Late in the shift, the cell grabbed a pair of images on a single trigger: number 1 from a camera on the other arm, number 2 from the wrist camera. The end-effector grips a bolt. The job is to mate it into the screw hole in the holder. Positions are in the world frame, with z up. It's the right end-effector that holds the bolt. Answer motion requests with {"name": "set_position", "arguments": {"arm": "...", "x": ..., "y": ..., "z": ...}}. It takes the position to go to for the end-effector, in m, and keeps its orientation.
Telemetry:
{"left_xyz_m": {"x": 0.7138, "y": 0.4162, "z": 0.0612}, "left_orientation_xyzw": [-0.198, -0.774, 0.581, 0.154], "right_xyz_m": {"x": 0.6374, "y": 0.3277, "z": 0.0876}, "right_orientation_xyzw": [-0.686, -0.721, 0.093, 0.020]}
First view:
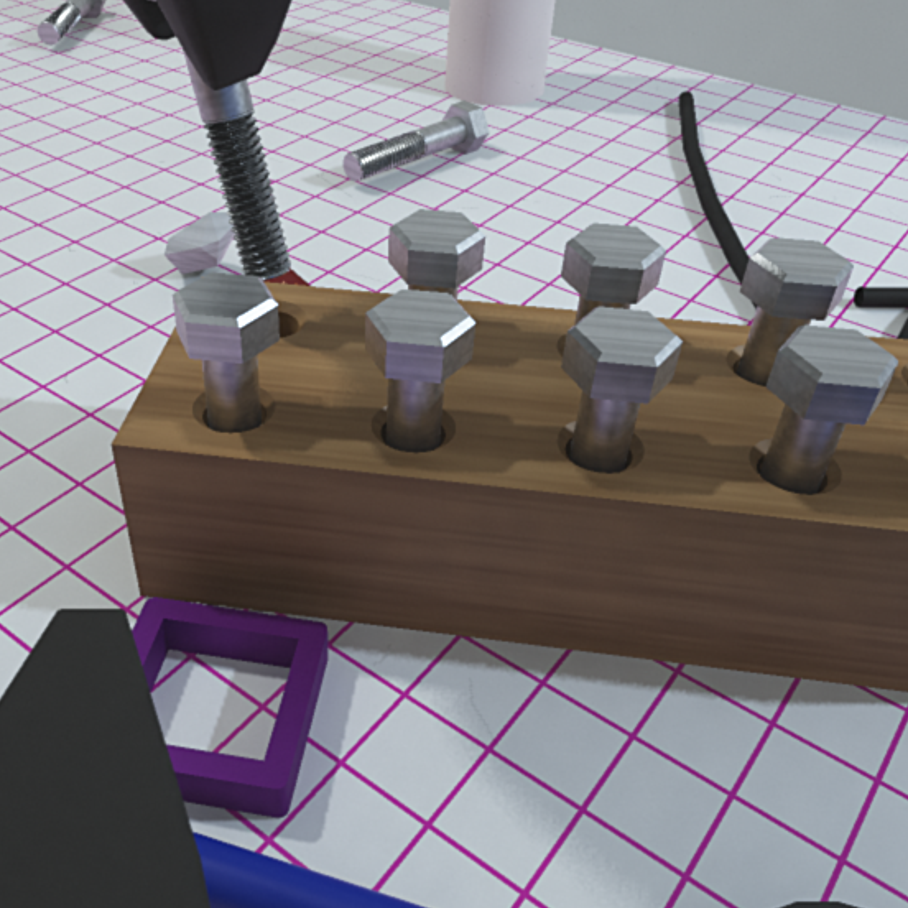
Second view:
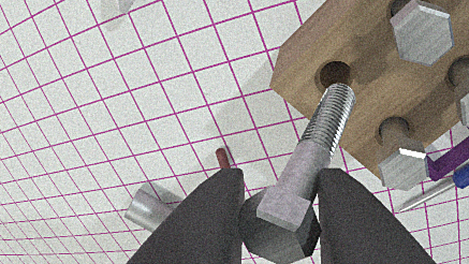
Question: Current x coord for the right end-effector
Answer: 0.6374 m
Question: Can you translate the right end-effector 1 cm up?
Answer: {"name": "set_position", "arguments": {"arm": "right", "x": 0.6374, "y": 0.3277, "z": 0.0976}}
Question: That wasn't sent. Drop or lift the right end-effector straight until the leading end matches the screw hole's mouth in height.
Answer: {"name": "set_position", "arguments": {"arm": "right", "x": 0.6374, "y": 0.3277, "z": 0.0763}}
